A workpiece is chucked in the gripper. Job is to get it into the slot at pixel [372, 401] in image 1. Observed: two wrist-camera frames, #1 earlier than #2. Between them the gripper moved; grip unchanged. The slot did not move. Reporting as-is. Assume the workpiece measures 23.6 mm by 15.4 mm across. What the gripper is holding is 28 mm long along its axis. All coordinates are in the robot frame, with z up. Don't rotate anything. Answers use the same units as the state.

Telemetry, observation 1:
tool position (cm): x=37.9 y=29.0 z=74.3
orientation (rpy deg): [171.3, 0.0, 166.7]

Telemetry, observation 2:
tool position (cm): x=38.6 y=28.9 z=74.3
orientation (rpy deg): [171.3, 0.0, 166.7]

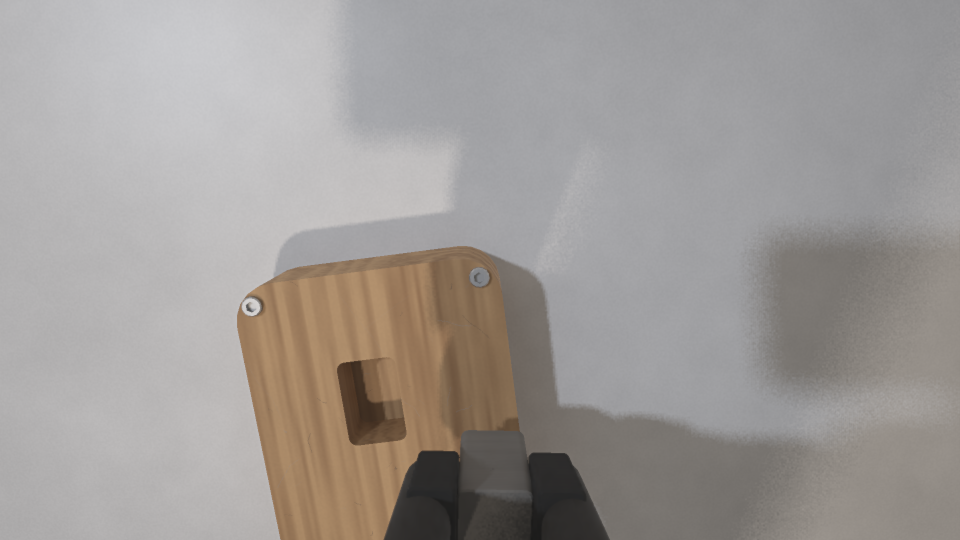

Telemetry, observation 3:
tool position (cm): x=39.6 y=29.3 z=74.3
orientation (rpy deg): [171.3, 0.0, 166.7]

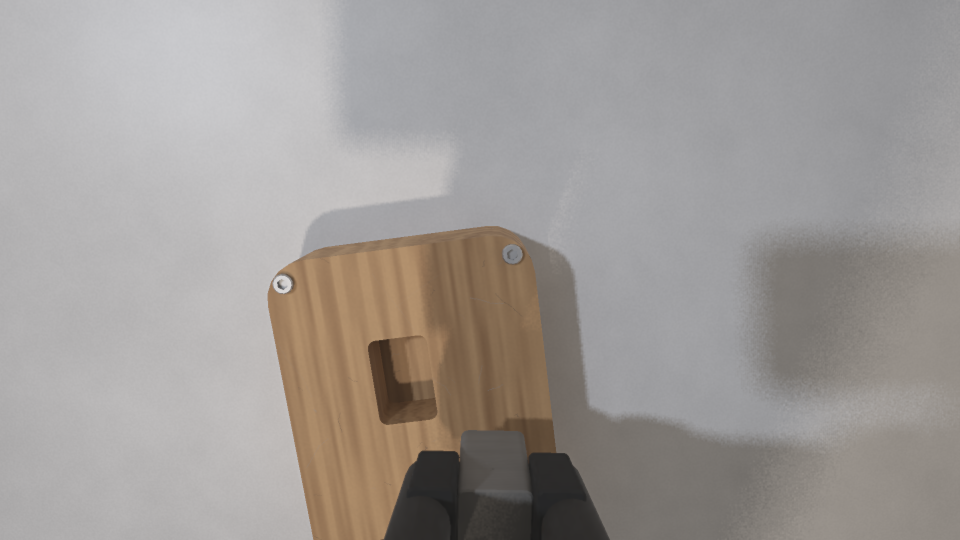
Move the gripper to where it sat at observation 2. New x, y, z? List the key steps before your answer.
Now at x=39.6 y=29.3 z=74.3
Move by x=-1.0 y=-0.4 z=0.0
x: 39.6 - 1.0 = 38.6
y: 29.3 - 0.4 = 28.9
z: 74.3 + 0.0 = 74.3
Answer: x=38.6 y=28.9 z=74.3
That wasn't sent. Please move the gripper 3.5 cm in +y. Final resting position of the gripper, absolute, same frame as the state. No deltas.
x=39.6 y=32.8 z=74.3
